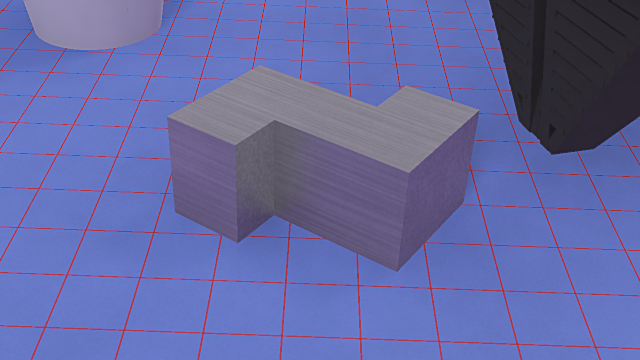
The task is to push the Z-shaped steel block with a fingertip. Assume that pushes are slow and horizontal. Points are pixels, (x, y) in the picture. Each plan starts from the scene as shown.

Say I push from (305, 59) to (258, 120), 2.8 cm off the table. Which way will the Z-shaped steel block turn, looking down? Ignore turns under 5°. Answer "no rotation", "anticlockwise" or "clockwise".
anticlockwise

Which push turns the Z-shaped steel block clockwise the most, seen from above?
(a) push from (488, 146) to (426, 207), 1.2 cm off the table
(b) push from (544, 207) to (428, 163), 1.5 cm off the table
(a)
